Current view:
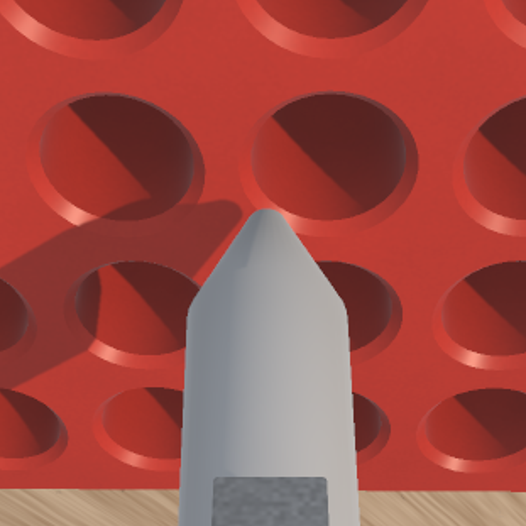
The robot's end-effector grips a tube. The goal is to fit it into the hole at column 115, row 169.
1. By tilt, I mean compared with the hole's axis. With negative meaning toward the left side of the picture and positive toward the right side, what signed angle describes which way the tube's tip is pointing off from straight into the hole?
-2°
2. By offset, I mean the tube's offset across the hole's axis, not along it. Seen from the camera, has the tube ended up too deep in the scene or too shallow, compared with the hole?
Too deep
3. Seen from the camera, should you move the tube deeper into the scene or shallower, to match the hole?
Shallower
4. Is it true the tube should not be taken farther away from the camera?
Yes
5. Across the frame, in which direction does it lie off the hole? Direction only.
right
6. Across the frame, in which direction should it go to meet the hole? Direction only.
left
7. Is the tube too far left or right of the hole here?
right
